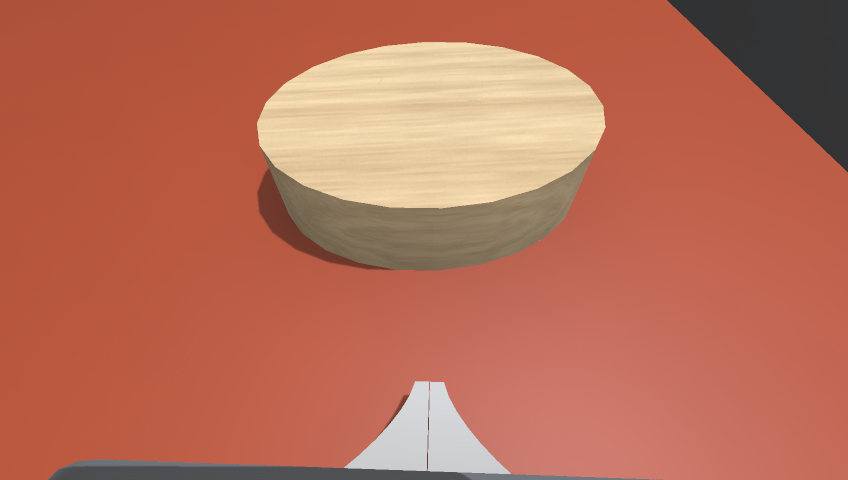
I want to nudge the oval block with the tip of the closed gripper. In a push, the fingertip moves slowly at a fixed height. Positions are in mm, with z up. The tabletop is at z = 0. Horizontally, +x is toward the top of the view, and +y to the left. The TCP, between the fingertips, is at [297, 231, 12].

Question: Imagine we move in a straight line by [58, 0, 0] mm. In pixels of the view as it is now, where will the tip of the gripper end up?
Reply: [427, 216]

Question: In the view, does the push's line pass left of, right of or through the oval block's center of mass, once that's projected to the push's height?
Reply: Through it

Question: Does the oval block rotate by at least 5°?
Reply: No.
